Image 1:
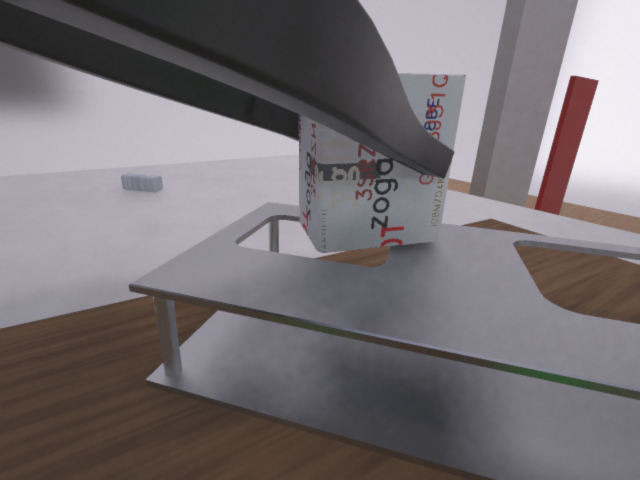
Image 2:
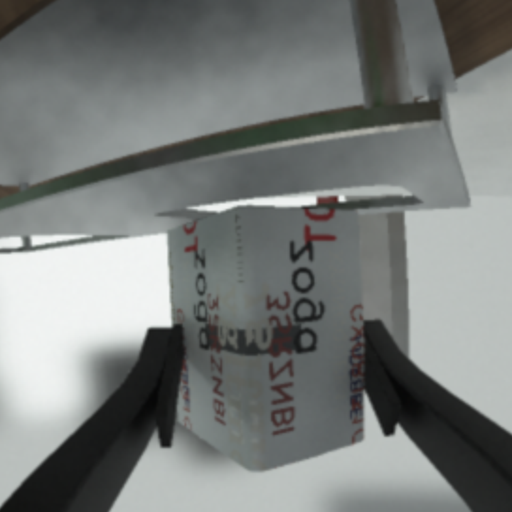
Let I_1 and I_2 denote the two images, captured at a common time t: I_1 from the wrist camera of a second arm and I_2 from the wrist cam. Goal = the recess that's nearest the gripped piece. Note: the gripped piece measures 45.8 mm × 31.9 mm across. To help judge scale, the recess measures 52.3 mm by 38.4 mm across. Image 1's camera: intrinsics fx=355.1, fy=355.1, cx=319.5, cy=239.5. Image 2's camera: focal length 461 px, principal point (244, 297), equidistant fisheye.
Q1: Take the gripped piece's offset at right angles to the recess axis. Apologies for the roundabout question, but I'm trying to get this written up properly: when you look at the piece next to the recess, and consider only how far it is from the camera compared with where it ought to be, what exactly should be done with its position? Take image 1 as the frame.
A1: Move it closer to the camera
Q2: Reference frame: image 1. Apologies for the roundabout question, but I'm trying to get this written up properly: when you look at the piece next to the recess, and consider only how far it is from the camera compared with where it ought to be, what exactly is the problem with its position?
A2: It's too far from the camera
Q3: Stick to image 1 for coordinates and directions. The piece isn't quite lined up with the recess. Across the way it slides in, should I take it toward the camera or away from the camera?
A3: toward
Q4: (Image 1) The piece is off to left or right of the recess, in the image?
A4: Right
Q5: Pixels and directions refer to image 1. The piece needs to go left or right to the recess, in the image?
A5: Left
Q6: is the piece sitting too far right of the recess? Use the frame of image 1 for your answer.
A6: yes
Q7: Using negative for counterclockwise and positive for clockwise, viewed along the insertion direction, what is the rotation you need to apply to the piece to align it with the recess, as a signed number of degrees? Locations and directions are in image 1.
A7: +31.9°
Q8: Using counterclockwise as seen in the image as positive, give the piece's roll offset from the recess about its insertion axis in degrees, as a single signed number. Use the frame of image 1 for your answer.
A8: 31.9
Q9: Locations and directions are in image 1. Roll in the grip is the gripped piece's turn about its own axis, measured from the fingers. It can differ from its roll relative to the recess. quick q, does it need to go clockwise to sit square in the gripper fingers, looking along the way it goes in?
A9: no
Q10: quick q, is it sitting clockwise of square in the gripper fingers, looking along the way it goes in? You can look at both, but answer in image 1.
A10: yes
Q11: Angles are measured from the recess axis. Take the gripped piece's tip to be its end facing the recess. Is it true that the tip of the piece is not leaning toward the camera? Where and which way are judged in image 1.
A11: Yes
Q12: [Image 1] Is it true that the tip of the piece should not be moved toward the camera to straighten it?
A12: No
